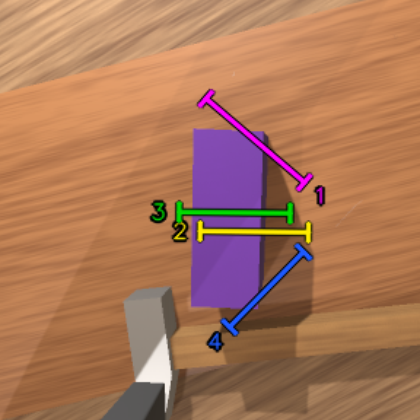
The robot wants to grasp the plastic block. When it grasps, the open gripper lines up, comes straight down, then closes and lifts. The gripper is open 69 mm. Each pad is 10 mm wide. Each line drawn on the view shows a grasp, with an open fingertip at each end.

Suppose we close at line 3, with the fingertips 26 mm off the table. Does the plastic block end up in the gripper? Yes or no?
Yes
